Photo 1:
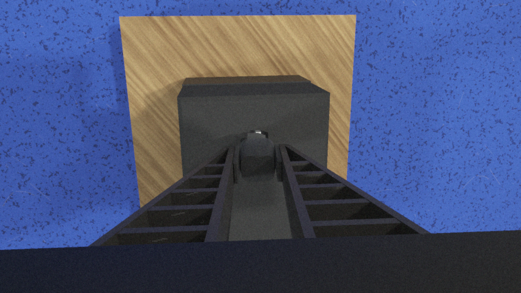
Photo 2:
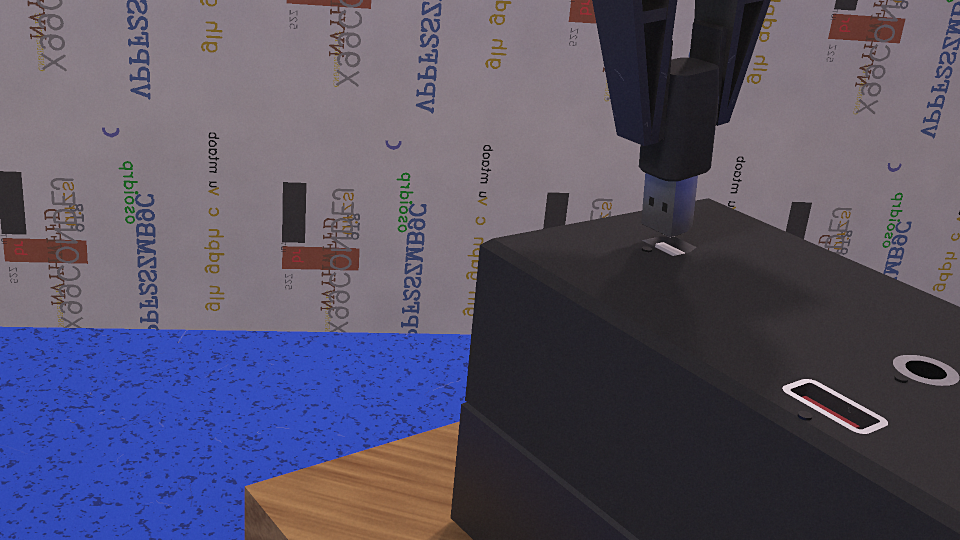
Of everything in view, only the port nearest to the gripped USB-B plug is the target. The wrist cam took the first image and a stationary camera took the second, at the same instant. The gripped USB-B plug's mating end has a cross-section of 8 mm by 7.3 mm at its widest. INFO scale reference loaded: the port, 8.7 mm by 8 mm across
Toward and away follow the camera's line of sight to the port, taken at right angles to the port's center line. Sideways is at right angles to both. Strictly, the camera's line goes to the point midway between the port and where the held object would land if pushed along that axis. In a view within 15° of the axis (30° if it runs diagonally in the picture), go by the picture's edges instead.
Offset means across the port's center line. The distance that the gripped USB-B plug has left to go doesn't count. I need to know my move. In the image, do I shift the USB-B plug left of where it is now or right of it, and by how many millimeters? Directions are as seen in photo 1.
Right of it, 1.1 mm
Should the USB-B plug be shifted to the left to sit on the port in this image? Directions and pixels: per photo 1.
No
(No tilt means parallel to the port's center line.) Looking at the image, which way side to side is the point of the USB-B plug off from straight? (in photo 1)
Right
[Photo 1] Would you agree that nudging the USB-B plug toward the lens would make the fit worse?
Yes
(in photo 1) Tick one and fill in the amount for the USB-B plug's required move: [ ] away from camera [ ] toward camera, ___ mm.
Away from camera, 0.7 mm
